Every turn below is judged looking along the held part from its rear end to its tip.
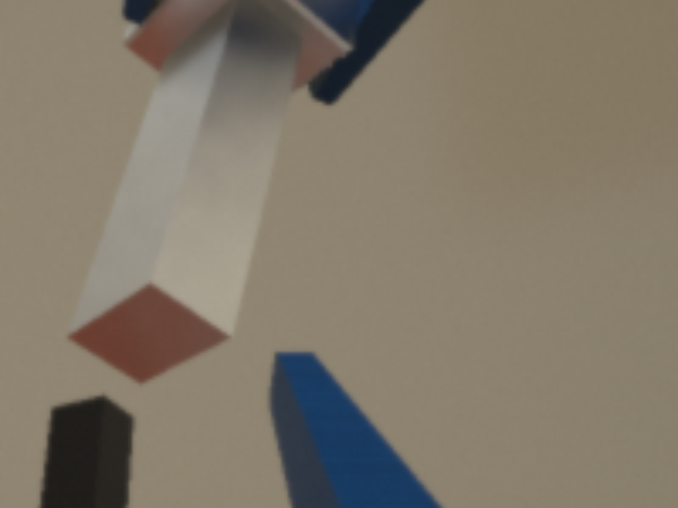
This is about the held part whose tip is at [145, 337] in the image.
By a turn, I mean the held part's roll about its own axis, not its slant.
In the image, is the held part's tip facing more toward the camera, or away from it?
Toward
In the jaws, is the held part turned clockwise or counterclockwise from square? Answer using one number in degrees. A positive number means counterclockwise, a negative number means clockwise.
15
